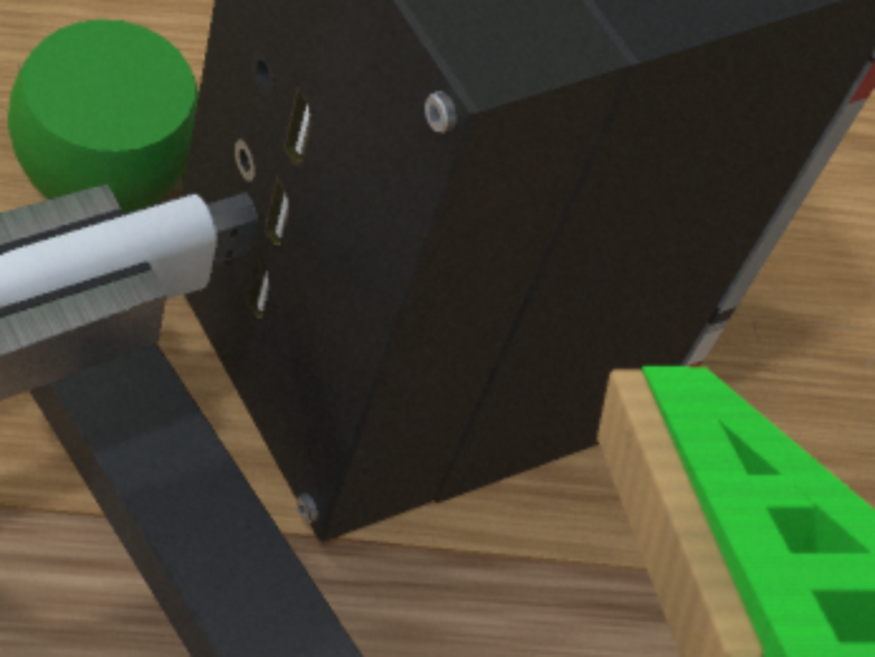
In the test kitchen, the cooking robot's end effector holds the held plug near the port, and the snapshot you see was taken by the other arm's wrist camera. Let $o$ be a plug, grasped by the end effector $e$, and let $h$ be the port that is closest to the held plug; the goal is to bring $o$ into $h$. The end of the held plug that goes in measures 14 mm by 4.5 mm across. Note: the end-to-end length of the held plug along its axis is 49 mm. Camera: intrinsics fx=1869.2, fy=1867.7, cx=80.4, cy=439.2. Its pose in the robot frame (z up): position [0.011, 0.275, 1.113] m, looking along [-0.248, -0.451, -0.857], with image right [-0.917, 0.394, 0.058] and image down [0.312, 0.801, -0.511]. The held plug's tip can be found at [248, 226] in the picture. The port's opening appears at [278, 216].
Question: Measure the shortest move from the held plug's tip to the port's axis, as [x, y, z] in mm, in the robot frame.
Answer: [0.0, 0.0, 0.0]

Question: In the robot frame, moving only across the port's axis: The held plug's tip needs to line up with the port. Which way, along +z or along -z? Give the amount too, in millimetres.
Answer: 0.0 mm

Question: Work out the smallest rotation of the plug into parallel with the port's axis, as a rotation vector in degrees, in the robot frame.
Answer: [0, 0, 0]
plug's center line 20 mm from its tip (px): [144, 259]
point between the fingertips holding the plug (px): [132, 263]
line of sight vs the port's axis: 67.8°
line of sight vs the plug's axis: 68.8°
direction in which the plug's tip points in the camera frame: [0.92, -0.31, 0.25]
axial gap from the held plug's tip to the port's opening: 5.9 mm
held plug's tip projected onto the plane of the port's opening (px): [278, 217]
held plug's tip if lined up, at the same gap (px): [248, 226]
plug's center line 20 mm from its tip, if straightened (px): [144, 259]
